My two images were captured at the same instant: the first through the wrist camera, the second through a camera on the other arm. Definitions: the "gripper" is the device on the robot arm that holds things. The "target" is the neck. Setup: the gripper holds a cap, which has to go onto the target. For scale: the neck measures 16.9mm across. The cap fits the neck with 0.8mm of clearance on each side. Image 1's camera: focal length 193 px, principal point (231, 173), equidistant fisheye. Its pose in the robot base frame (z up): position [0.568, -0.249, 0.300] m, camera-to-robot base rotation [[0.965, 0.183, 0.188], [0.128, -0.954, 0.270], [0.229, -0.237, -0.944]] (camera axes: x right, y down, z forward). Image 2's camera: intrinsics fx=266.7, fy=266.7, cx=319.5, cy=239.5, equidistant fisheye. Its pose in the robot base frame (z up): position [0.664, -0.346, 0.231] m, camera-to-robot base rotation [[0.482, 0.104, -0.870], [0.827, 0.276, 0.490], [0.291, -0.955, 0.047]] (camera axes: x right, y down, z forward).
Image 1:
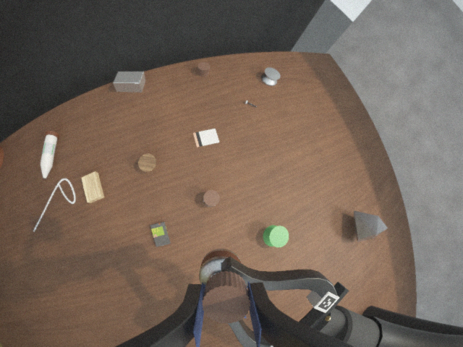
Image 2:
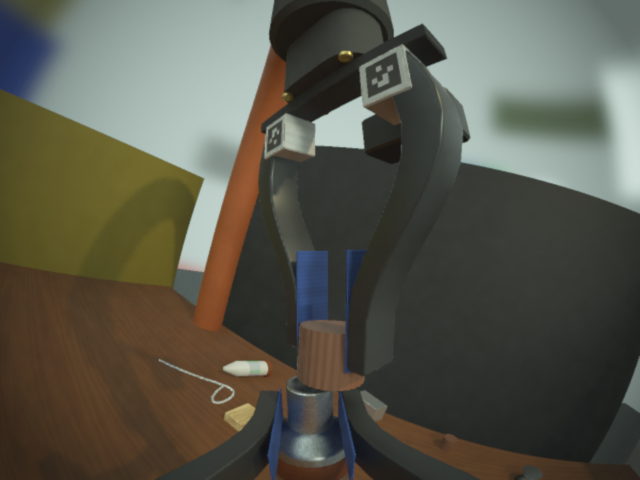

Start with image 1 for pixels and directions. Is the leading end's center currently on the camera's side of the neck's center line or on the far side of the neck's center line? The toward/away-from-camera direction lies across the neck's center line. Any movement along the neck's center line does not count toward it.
camera's side

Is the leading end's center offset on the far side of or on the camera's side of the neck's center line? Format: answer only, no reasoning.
camera's side

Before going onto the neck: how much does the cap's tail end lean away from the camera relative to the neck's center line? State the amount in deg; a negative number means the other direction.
-6.2

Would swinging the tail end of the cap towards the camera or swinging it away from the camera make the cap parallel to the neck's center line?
away

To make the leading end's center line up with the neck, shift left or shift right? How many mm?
3.1 mm left

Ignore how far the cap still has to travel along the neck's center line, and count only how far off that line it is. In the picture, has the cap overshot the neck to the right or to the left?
It has overshot to the right.

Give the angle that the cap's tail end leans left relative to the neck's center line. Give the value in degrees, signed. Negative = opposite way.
0.5
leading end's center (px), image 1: (226, 289)
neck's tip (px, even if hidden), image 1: (220, 296)
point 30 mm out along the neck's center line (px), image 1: (220, 329)
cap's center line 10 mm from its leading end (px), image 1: (226, 297)
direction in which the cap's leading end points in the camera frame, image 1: [-0.03, 0.12, 0.99]
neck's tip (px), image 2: (309, 383)
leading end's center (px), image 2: (330, 377)
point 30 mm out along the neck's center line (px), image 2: (308, 302)
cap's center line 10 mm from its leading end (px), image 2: (332, 351)
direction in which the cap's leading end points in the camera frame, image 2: [-0.07, 0.99, -0.13]
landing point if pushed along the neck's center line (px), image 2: (330, 380)
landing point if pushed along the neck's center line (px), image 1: (226, 287)

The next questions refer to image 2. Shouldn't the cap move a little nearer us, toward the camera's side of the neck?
Yes

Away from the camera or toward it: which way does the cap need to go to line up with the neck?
toward
